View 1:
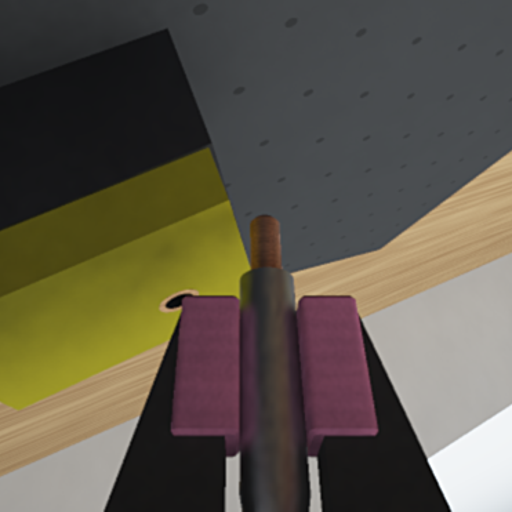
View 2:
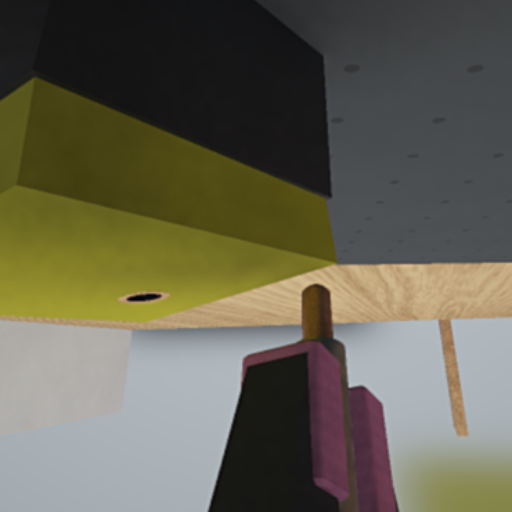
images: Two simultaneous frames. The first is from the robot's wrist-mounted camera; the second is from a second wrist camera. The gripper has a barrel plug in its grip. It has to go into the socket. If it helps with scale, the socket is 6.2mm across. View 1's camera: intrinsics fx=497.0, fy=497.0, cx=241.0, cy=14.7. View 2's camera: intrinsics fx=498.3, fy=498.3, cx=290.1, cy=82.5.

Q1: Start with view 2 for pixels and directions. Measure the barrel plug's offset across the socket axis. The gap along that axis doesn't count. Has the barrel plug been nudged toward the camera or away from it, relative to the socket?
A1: Away from it

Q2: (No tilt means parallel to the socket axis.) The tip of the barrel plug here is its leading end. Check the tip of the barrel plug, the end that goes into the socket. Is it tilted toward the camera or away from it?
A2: Away from it

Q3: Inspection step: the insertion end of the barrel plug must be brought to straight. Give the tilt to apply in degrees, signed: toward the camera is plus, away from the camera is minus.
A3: 18°

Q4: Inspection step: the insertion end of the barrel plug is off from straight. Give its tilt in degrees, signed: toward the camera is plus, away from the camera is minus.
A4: -18°

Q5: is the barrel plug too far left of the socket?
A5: no

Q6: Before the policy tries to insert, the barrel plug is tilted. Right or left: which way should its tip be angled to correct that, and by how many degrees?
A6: Left, 9 degrees

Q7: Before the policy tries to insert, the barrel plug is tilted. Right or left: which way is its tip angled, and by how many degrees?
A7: Right, 9 degrees
